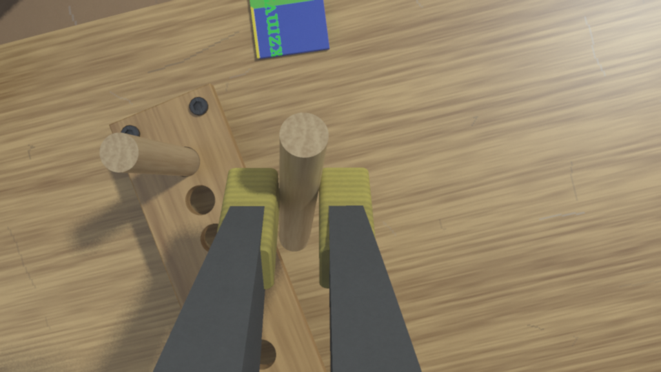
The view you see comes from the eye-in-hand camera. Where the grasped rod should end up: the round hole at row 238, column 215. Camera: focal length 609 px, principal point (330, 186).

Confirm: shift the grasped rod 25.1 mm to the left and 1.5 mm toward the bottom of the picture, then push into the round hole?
No. Tilt the grasped rod's tail end 7° to the left and 20° toward the bottom of the picture, pivoting on its tip. Then make that move, and slide it straight in.

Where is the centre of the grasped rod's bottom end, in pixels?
(294, 236)

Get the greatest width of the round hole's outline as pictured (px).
30

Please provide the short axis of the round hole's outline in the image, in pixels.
30

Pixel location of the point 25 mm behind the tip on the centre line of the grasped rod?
(296, 210)

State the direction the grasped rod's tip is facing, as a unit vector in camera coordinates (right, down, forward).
[-0.08, 0.34, 0.94]

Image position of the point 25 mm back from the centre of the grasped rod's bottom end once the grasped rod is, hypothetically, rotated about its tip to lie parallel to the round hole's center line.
(283, 245)

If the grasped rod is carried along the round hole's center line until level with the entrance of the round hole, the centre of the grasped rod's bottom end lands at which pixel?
(297, 233)

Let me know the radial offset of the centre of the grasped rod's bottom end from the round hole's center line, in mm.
25.1
